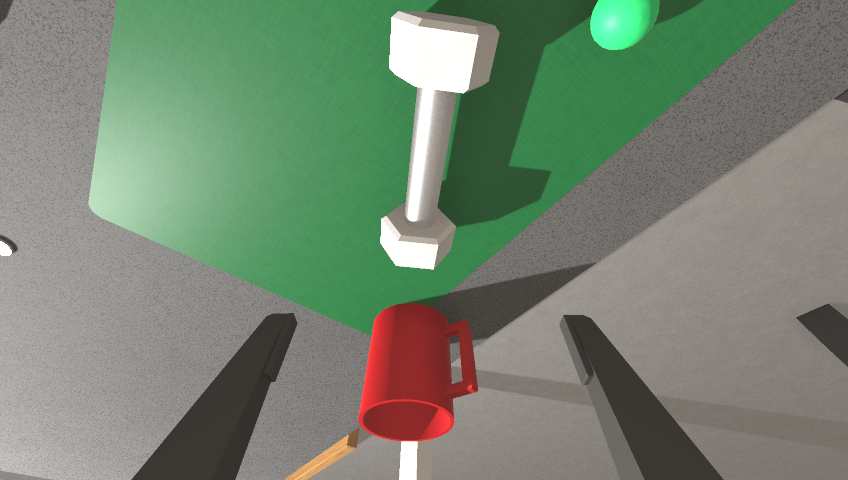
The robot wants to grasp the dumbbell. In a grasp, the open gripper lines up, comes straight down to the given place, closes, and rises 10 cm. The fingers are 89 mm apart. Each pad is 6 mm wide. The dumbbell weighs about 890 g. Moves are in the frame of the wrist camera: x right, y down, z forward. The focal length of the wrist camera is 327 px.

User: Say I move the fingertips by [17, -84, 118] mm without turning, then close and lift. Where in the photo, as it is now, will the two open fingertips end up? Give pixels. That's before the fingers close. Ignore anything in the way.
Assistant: [386, 157] and [514, 157]

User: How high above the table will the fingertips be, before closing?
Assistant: 20 mm

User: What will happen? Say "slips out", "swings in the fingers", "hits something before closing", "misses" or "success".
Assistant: success

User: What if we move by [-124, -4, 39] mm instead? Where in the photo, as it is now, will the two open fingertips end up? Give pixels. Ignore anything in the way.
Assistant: [59, 289] and [252, 290]

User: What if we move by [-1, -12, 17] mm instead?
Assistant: [309, 277] and [538, 278]

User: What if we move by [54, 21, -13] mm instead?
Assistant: [458, 400] and [762, 402]
